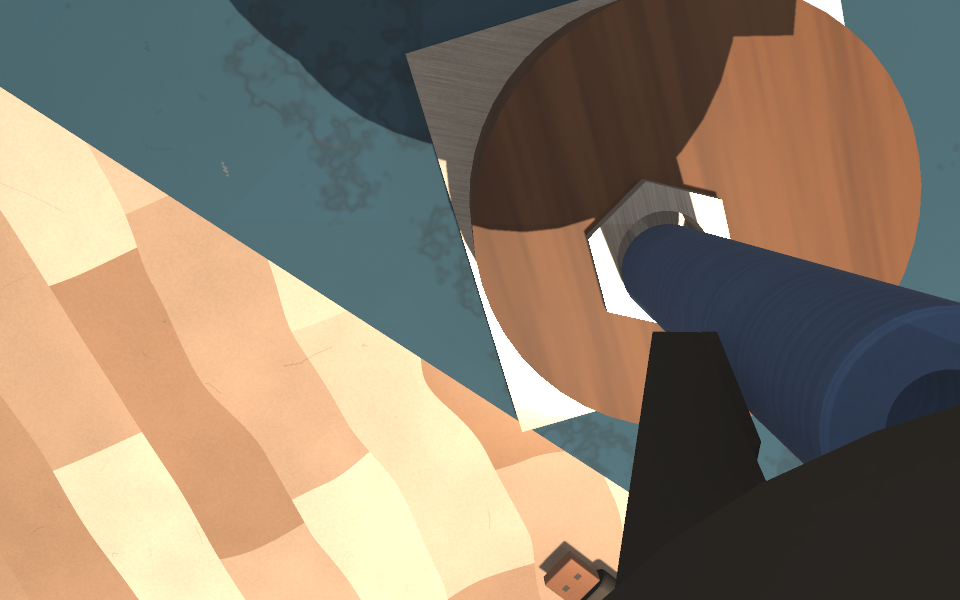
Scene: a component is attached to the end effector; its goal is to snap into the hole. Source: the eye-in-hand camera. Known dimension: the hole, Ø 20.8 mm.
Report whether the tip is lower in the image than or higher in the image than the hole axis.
lower
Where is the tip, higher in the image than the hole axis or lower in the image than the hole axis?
lower
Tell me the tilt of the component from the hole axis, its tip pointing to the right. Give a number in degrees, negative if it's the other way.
4
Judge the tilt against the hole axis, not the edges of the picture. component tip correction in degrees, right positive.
-4
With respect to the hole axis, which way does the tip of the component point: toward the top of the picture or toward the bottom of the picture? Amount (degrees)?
8° down
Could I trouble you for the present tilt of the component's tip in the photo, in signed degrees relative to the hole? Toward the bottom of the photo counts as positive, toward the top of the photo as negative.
+8°
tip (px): [667, 269]
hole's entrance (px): [663, 256]
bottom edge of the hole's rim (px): [661, 301]
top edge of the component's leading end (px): [668, 223]
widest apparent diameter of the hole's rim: 95 px
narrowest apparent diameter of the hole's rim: 88 px
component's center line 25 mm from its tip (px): [692, 283]
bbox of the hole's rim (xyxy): [617, 211, 709, 301]
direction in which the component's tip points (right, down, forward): [0.03, -0.14, 0.99]
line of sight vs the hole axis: 20°
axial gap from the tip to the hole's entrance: 4.2 mm
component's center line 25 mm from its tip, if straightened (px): [699, 302]
